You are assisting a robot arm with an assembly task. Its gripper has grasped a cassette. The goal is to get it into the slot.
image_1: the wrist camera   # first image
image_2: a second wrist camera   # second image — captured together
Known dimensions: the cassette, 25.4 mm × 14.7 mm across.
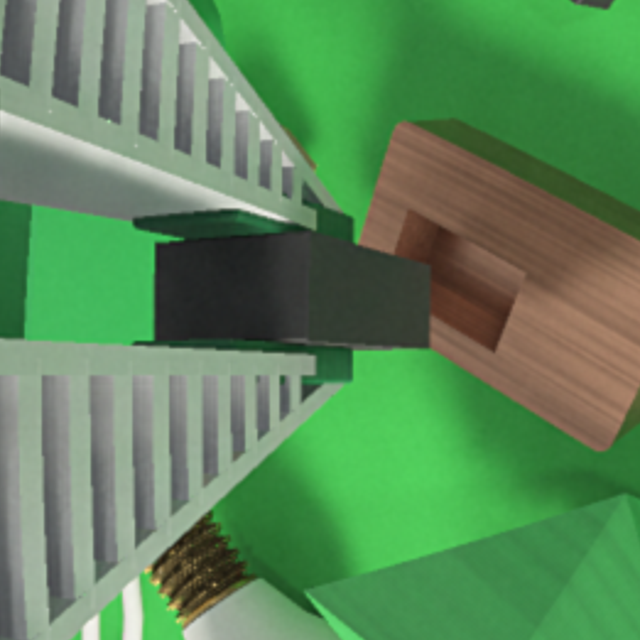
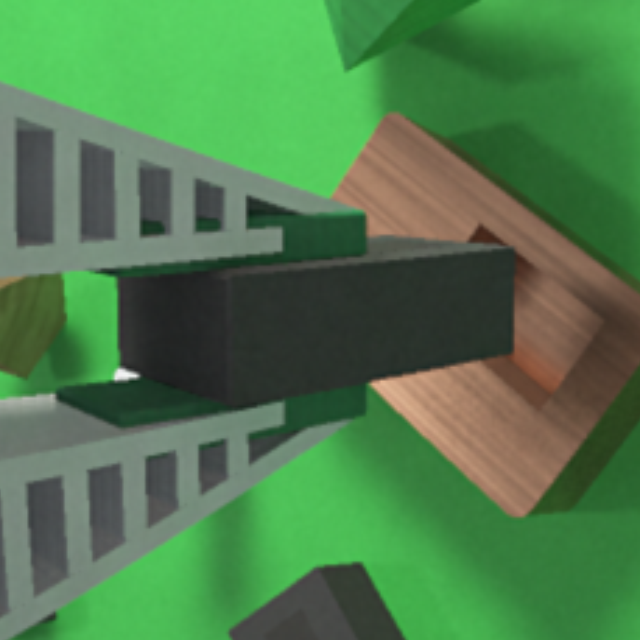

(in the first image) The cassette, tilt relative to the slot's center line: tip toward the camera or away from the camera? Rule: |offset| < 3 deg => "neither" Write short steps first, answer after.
Tip at (365, 309)
30 mm back along its center line: (285, 297)
If it were straight, that would be at (252, 348)
The difference has a component of 39.7 px toward the camera
At about 4.61 px/mm, that's 39.7 / 4.61 = 8.6 mm
Its tail end leans asin(8.6 / 30) = 17° that way, so its tip points away from the camera
Answer: Away
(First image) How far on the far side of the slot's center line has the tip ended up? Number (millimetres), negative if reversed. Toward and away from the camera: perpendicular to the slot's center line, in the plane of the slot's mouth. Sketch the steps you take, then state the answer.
The first image: tip at (365, 309), slot at (451, 279)
The second image: tip at (449, 291), slot at (509, 315)
Let g be the gap along the axis, d the offset away from the first image's camera, and s the offset downward in the first image
s ≈ 0.2 mm
In the first image it looks 16.3 mm out along the axis: 0.55 g + 0.83 d = 16.3
In the second image it looks 9.1 mm out along the axis: 0.46 g - 0.83 d + 0.32 s = 9.1
Solving: g = 25.1 mm, d = 3.0 mm
Answer: 3.0
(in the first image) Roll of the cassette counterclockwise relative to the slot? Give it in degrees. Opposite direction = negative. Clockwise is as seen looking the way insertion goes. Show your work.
Across its tip, its midline runs from (365, 347) to (365, 271)
Matched to the slot, that would run from (348, 343) to (382, 275)
So it's rolled about 29° counterclockwise
Answer: 29
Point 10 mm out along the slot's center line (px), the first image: (423, 288)
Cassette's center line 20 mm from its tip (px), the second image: (344, 305)
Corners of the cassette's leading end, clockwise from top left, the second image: (392, 237), (514, 249), (513, 349), (391, 327)
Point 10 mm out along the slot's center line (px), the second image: (480, 307)
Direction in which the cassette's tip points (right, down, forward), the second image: [0.75, 0.00, 0.66]
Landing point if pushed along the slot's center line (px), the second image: (524, 311)
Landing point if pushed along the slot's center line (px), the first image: (440, 284)
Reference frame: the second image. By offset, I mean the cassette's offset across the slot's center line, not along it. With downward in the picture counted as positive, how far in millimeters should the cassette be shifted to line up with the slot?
+1.2 mm
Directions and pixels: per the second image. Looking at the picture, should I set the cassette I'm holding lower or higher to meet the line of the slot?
lower
